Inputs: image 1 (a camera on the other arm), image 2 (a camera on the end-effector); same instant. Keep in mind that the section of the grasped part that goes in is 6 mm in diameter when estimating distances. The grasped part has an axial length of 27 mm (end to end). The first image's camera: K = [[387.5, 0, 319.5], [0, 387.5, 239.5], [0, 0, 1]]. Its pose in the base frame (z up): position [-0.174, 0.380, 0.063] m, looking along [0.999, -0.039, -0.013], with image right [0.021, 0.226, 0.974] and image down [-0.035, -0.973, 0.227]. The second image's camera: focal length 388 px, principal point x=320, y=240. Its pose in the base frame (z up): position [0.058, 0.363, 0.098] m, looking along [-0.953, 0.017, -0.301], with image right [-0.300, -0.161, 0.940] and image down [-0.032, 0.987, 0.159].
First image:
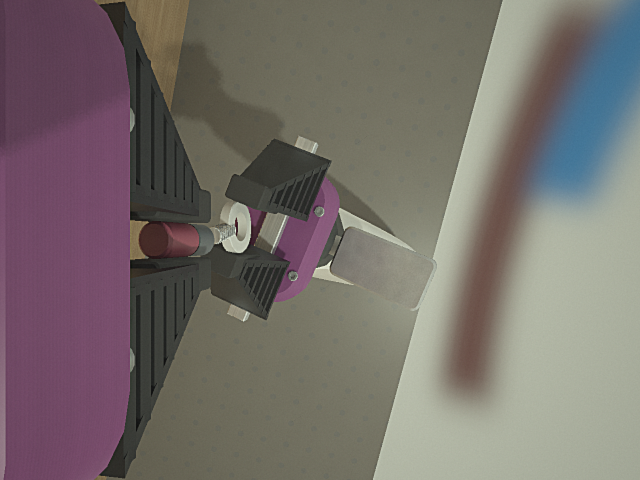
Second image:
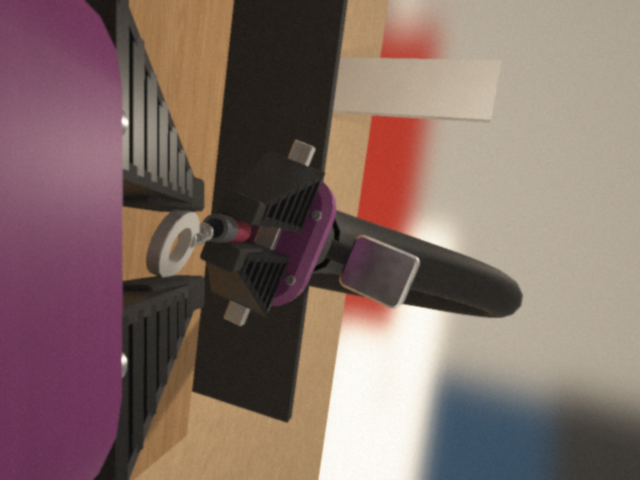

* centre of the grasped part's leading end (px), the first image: x=213, y=235
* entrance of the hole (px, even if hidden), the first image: x=199, y=239
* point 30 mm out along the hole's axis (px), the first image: x=236, y=239
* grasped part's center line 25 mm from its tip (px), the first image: x=244, y=223
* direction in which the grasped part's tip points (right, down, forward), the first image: [-0.23, 0.20, -0.95]
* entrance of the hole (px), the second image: x=214, y=227
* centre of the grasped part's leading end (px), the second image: x=204, y=231
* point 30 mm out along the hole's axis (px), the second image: x=165, y=223
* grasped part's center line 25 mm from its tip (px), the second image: x=159, y=249
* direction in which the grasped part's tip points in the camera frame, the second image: [0.17, -0.20, 0.97]
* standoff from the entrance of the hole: 8 mm
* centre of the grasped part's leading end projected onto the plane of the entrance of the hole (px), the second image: x=215, y=232
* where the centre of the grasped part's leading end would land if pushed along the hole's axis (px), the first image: x=202, y=235

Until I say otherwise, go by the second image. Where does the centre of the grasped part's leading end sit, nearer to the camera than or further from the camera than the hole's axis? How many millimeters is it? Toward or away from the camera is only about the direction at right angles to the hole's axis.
0 mm

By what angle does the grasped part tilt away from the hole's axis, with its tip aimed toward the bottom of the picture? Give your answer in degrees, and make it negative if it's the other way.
-12

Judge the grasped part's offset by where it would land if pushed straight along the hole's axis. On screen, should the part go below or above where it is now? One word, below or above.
above

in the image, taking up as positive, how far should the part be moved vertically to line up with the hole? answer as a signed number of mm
+2 mm
